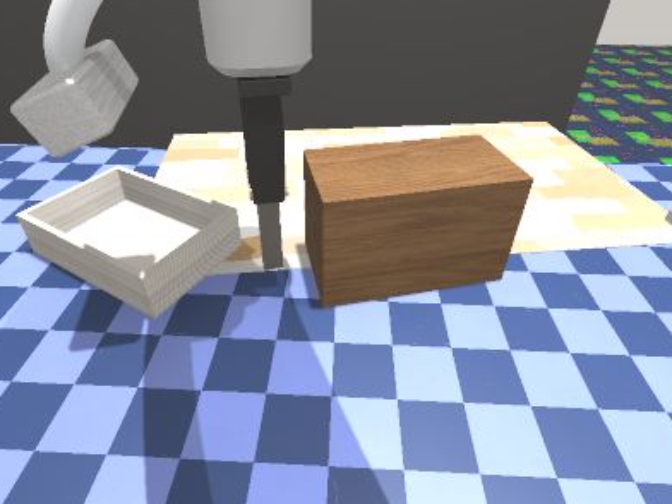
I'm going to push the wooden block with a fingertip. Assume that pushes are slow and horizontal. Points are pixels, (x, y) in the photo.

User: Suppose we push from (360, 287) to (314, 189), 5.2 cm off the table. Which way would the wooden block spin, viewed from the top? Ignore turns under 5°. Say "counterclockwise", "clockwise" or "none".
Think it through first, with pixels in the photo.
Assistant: In the photo, it goes mostly up.
The center of mass is at (405, 216). Projected to the push's height, it's at (407, 196).
The push's line passes left of the center of mass.
Pushing up, left of the center of mass, turns it clockwise.
Answer: clockwise
